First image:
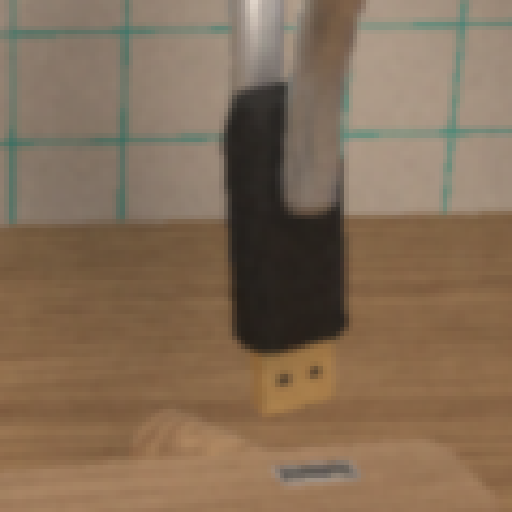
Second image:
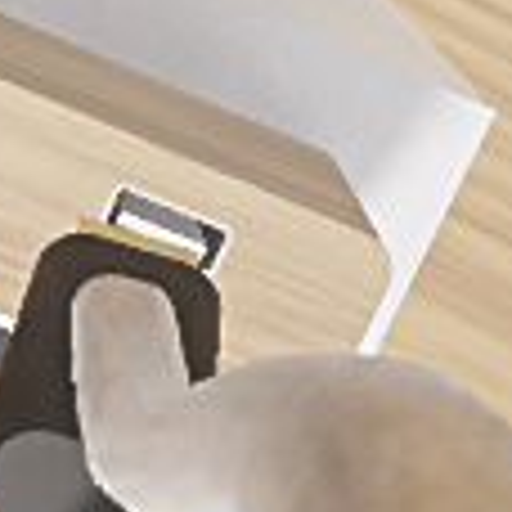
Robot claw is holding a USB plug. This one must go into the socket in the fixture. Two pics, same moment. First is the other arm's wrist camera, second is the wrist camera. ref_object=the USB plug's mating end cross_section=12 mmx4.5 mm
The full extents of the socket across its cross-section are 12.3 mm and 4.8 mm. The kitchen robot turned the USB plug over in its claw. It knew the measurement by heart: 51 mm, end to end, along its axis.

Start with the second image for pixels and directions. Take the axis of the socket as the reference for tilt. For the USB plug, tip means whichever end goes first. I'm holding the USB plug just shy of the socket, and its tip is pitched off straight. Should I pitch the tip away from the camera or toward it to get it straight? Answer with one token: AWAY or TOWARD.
TOWARD
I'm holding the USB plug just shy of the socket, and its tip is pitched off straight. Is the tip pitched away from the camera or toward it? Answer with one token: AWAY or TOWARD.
AWAY
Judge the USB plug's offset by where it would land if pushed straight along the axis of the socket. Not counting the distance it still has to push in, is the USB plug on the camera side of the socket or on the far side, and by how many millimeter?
On the camera side, 2.8 mm.
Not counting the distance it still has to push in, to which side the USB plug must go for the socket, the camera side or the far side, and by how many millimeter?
To the far side, 2.8 mm.
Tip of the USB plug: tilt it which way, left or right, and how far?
7° to the left
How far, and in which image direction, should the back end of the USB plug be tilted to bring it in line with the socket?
7° to the right
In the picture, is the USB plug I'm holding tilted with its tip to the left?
No
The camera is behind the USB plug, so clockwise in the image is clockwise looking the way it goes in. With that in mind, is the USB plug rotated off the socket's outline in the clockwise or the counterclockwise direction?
It's rotated off in the counterclockwise direction.
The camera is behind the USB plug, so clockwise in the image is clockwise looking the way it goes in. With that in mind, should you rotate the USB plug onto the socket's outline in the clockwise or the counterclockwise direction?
Rotate it in the clockwise direction.
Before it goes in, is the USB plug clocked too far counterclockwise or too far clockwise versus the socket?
counterclockwise
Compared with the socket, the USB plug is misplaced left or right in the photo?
Left
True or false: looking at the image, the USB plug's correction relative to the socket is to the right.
True
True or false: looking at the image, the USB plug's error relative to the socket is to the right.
False
